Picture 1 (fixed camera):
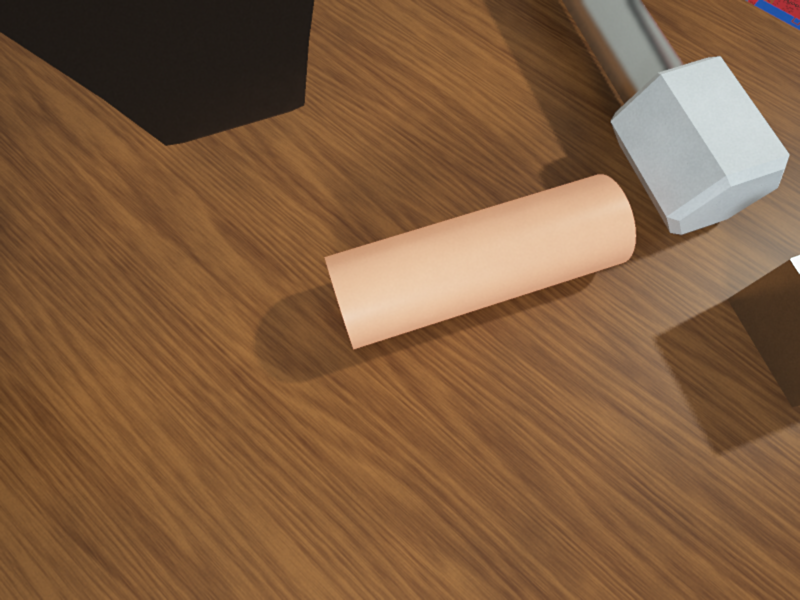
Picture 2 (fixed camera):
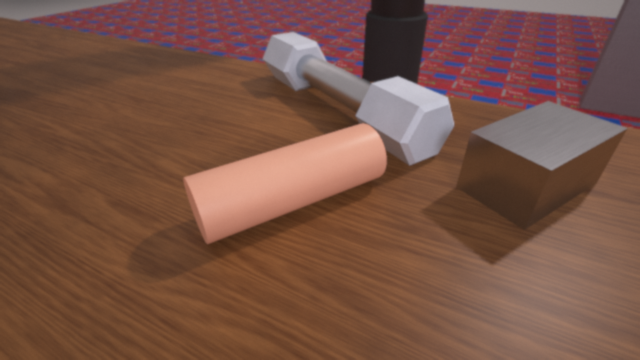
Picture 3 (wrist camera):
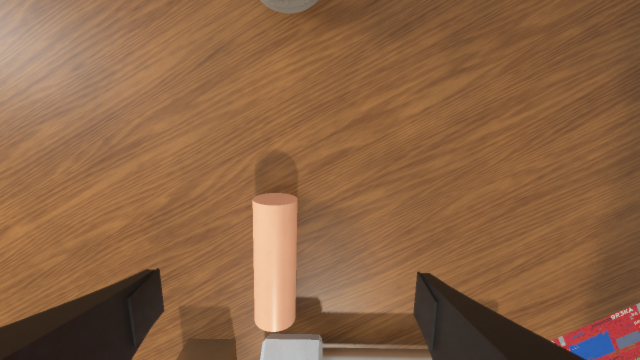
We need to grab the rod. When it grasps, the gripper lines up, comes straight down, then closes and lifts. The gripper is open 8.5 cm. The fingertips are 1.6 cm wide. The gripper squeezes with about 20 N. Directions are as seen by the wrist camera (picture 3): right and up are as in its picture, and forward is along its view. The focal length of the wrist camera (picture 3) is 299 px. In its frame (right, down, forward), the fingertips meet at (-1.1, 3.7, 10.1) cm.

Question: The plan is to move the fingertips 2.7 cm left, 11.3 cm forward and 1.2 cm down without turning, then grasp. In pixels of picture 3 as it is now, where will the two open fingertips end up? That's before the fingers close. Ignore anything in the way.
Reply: (208, 247) and (327, 249)

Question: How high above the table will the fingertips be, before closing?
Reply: 3.3 cm

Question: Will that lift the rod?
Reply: No

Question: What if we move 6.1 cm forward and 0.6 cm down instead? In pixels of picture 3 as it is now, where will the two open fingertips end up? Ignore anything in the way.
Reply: (222, 259) and (379, 261)

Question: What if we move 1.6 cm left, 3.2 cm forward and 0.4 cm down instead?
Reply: (164, 272) and (355, 275)

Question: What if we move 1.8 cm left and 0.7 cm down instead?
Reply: (108, 309) and (361, 312)

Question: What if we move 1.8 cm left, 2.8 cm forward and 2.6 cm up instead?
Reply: (155, 205) and (353, 208)

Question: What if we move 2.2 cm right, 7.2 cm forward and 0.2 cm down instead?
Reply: (266, 247) and (413, 248)

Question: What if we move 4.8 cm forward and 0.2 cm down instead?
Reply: (213, 258) and (384, 260)

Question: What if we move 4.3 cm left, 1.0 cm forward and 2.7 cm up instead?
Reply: (60, 206) and (290, 210)

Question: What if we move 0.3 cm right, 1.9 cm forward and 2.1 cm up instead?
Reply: (196, 219) and (408, 222)
